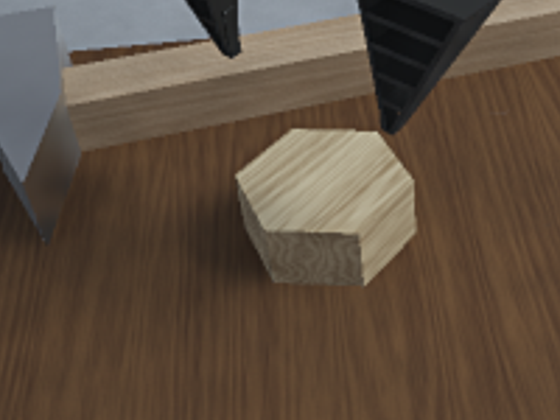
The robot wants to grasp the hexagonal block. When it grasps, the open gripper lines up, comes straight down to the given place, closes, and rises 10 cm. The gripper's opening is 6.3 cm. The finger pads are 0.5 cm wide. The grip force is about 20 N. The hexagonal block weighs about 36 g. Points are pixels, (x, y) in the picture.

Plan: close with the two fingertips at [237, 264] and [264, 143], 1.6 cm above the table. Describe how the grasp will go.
It slips out as the fingers close.
